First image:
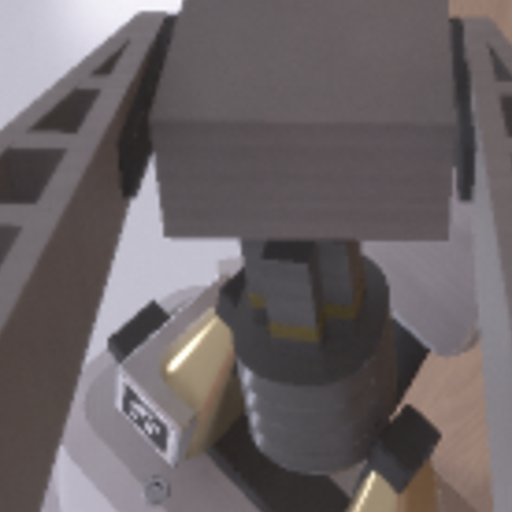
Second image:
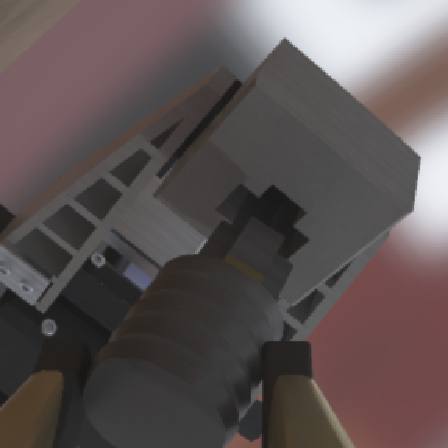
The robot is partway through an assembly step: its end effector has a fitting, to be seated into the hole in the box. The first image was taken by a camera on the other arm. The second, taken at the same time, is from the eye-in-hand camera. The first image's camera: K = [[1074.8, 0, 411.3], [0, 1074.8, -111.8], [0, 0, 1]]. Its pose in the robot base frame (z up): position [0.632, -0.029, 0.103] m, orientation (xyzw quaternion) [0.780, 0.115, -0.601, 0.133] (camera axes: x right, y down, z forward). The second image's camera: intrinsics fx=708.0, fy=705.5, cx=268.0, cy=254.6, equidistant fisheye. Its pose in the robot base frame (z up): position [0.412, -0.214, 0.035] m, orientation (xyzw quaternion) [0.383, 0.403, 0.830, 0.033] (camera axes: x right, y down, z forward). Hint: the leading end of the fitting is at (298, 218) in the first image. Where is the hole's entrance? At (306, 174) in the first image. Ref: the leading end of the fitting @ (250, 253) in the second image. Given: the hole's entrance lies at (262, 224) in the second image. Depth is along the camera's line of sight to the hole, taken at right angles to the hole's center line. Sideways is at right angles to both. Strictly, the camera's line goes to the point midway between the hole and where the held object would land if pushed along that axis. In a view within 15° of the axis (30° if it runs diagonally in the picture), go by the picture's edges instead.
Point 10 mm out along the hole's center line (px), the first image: (307, 222)
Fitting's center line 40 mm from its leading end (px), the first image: (322, 387)
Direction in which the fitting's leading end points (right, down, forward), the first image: [-0.04, -0.85, -0.52]
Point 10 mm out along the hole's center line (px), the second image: (248, 254)
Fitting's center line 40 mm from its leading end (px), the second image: (164, 396)
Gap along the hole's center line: 6.3 mm
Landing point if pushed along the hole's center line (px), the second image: (259, 235)
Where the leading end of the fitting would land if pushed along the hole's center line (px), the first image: (297, 187)

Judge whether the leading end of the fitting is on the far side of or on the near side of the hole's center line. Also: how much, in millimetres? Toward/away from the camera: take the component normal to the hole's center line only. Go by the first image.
Near side, 2.4 mm

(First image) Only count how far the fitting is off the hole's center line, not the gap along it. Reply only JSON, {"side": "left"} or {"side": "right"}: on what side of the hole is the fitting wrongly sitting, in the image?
{"side": "left"}

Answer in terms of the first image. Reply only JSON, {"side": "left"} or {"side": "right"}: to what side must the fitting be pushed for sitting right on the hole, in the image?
{"side": "right"}

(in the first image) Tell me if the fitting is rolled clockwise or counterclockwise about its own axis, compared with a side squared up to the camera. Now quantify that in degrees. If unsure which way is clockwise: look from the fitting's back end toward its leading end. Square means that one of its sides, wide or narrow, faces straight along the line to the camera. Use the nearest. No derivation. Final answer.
Counterclockwise, 22°

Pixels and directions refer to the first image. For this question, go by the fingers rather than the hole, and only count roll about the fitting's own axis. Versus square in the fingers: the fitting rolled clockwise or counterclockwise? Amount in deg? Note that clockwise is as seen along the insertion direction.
Clockwise, 28°

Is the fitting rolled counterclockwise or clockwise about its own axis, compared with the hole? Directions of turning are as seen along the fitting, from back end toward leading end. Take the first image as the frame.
Counterclockwise

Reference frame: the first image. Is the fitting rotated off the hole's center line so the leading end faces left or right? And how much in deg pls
Left, 4°

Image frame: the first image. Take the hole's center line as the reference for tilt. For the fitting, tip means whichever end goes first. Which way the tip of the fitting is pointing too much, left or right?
It points too much to the left.
